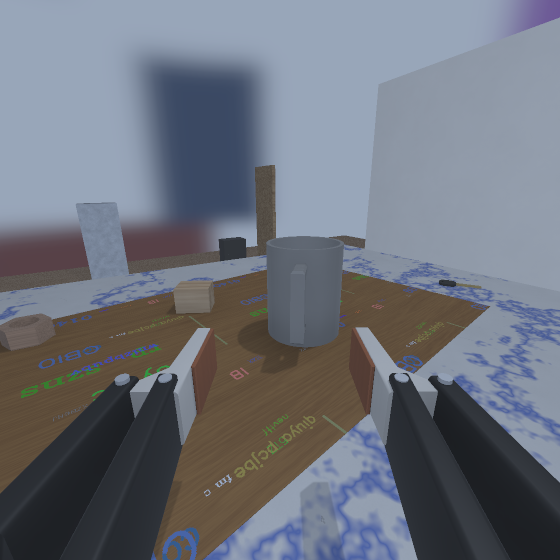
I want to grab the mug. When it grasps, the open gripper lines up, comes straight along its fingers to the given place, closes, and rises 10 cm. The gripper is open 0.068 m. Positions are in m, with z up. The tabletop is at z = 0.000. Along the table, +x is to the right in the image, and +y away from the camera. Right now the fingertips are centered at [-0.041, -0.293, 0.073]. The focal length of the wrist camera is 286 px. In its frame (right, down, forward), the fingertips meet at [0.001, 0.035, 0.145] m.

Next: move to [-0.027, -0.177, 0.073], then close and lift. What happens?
It's held firmly, and lifts cleanly.
